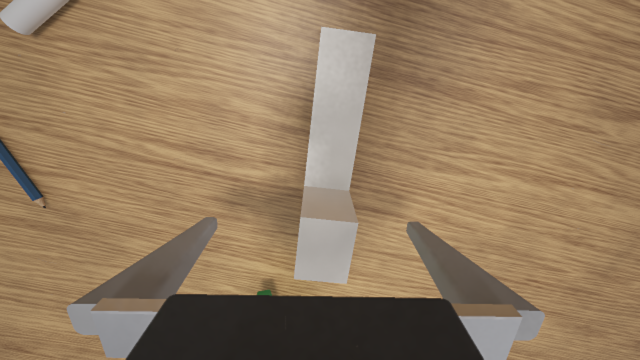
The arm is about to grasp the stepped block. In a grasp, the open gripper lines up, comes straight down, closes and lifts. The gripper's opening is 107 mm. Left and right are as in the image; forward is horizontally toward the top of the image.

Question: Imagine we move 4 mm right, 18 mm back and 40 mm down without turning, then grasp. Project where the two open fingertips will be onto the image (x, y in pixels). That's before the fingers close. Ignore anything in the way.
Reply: (245, 216) and (393, 220)

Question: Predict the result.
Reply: It's held firmly, and lifts cleanly.

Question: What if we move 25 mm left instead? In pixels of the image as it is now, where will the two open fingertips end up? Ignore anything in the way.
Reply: (172, 223) and (362, 227)

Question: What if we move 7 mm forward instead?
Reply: (215, 211) and (408, 215)

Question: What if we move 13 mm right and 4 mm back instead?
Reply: (240, 229) and (427, 233)

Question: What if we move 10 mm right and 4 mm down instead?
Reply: (237, 219) and (422, 223)

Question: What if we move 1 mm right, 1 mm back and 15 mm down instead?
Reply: (227, 211) and (401, 215)

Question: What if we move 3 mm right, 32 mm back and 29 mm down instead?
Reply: (242, 241) and (393, 244)

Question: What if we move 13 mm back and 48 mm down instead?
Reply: (242, 205) and (384, 208)
